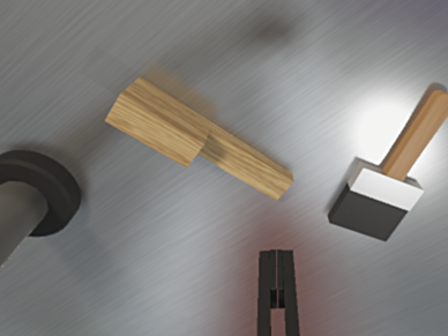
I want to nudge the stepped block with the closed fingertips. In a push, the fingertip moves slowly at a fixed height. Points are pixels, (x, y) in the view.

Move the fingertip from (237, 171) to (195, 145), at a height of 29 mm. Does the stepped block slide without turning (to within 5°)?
Yes.

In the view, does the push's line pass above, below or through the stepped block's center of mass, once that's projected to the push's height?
Through it

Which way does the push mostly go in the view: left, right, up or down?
left
